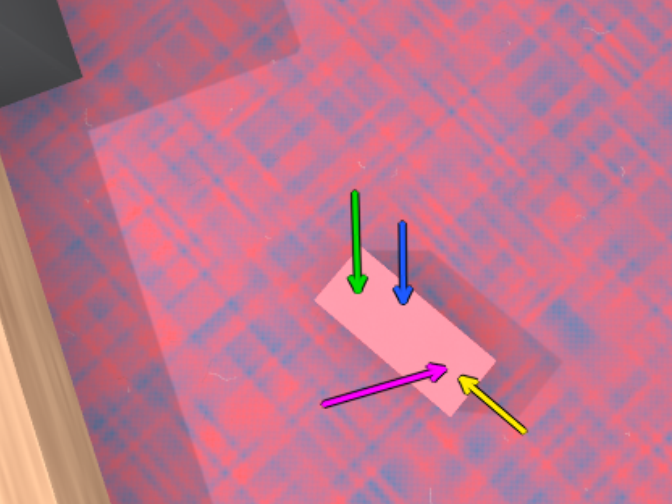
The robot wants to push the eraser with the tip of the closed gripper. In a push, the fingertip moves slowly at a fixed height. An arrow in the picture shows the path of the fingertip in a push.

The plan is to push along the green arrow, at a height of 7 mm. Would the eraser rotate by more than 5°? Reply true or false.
true
